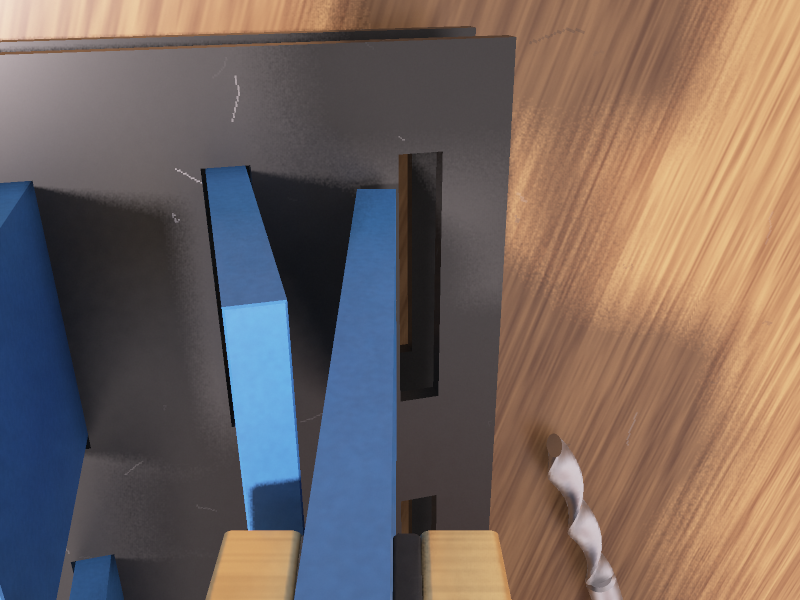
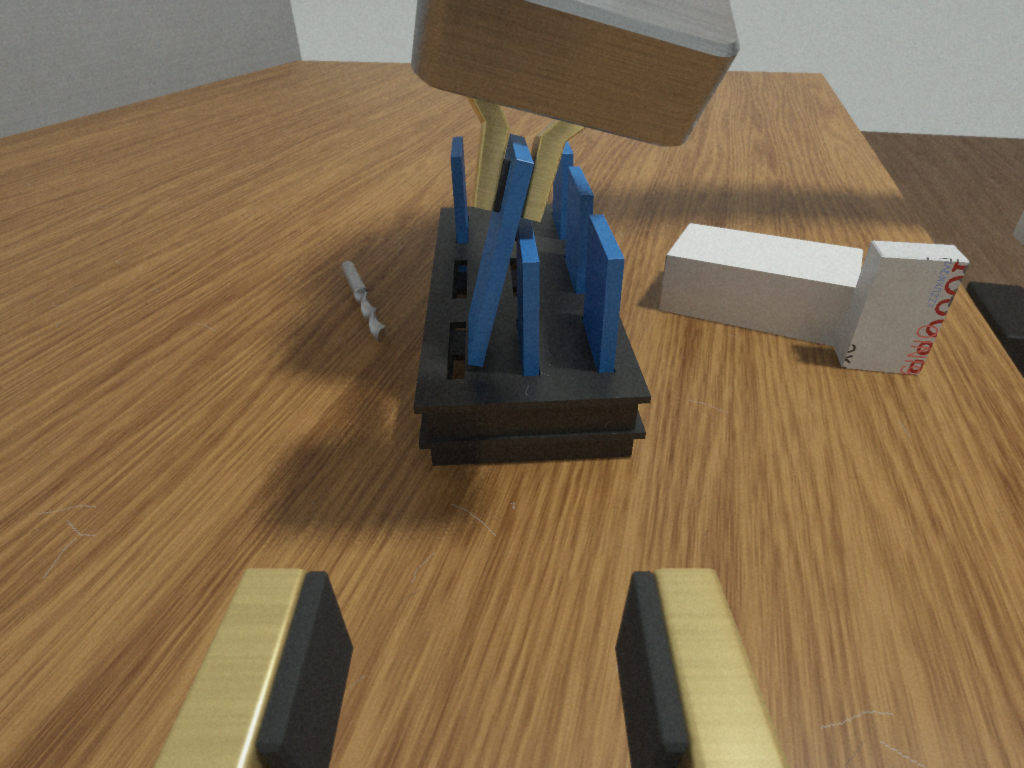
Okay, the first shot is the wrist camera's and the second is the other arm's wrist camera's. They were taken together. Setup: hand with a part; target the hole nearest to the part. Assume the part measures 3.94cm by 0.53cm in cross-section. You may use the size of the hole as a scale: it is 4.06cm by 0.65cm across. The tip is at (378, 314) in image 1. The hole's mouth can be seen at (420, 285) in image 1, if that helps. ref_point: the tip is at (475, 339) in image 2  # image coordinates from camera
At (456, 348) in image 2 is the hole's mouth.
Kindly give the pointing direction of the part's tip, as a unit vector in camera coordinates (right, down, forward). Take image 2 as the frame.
[-0.24, 0.83, 0.51]
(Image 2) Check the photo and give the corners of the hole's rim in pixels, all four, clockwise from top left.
(450, 322), (466, 321), (464, 378), (446, 379)
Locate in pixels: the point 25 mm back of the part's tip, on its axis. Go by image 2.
(489, 280)
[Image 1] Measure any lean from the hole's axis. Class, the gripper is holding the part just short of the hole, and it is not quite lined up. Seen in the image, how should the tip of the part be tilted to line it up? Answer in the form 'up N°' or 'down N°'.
down 3°
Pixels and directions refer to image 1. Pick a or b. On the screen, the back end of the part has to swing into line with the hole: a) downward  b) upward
b
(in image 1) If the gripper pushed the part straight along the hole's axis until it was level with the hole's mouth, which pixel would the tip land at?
(375, 309)
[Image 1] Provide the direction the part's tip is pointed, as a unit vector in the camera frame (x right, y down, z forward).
[0.00, -0.46, 0.89]
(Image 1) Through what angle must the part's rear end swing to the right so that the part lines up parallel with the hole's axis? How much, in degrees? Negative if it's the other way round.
15
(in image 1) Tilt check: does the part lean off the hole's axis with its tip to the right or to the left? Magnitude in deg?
15 degrees right
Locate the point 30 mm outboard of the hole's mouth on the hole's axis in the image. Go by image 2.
(450, 276)
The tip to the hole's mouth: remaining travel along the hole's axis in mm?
1.8 mm
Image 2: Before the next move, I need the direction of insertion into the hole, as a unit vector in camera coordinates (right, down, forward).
[0.02, 0.81, 0.58]
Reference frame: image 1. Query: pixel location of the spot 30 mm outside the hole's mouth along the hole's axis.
(492, 384)
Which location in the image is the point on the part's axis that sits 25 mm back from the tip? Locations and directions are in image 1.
(373, 414)
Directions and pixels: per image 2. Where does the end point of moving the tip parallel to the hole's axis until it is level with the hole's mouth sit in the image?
(475, 343)
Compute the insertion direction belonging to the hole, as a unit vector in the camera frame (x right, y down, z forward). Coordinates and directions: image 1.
[-0.26, -0.40, 0.88]
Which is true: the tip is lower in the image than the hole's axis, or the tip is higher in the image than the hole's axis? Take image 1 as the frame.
lower
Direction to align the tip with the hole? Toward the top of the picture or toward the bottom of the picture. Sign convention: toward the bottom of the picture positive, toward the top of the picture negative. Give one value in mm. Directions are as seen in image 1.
-3.2
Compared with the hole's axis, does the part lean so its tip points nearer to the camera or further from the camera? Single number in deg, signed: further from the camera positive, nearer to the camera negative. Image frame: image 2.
-2
